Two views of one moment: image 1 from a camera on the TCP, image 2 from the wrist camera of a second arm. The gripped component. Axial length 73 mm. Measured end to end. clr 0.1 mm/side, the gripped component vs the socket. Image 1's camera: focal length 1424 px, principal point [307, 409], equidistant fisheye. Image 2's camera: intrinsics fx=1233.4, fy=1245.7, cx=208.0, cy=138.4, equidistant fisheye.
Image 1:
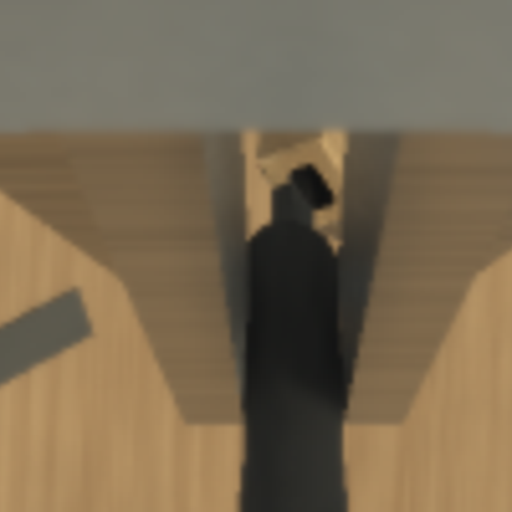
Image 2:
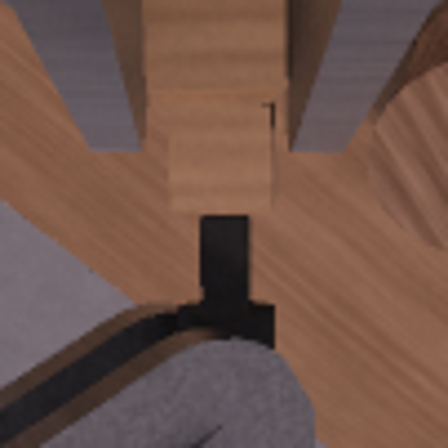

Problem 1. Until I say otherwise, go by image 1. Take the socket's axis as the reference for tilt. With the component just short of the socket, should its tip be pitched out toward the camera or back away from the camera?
Out toward the camera

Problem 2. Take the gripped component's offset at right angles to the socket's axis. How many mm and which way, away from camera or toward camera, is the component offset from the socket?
0.7 mm away from the camera.

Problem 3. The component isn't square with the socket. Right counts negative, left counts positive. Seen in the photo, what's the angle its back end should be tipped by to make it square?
4.4°

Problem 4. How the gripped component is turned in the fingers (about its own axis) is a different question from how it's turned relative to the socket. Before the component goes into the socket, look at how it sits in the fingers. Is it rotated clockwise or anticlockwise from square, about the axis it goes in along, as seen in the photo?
It's rotated anticlockwise from square.

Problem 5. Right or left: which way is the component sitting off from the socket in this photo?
left

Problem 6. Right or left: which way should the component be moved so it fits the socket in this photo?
right

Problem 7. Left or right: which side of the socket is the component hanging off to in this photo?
left
